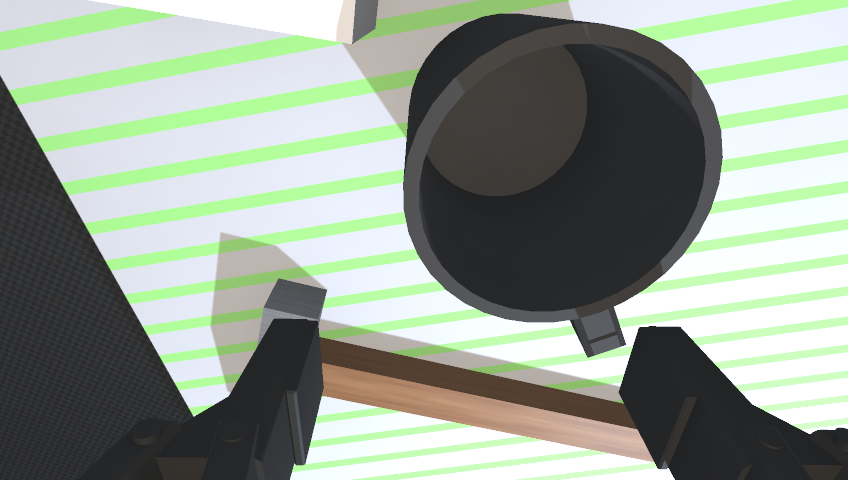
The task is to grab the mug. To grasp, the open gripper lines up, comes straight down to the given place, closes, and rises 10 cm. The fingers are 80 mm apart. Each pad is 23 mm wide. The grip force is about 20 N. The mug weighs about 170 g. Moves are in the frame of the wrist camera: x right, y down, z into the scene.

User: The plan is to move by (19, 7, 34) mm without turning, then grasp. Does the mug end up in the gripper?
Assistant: No

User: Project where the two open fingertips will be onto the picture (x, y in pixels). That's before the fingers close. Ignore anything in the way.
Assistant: (402, 351) and (639, 356)

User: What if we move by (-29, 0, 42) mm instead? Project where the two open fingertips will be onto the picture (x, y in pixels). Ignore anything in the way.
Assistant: (264, 324) and (492, 329)

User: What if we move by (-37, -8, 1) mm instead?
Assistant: (180, 322) and (486, 328)

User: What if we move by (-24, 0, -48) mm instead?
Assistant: (93, 432) and (609, 439)
